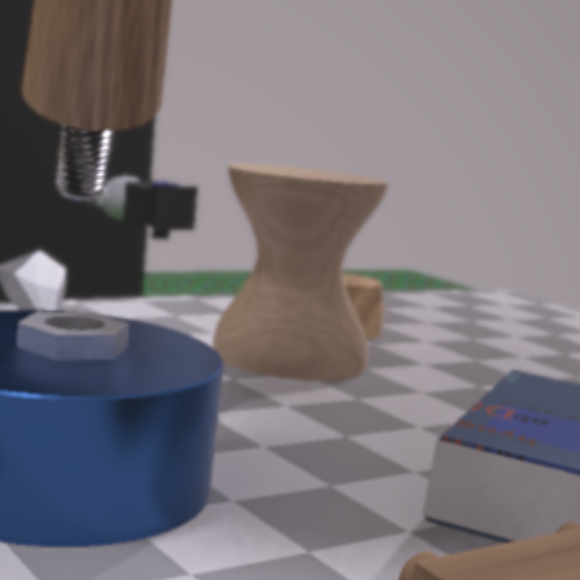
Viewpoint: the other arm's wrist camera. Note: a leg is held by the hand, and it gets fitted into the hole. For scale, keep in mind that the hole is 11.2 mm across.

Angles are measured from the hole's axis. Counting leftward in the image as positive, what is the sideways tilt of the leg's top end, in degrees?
-2.9°

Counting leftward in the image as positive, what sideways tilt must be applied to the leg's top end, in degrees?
2.9°

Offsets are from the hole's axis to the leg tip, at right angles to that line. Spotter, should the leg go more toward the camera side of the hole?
Yes

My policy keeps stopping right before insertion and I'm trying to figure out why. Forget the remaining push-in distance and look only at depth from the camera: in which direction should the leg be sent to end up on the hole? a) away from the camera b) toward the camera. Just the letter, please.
b

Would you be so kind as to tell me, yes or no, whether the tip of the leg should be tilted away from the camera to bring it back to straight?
No

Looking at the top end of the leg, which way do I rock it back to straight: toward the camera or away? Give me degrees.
Away from the camera, 29.8°
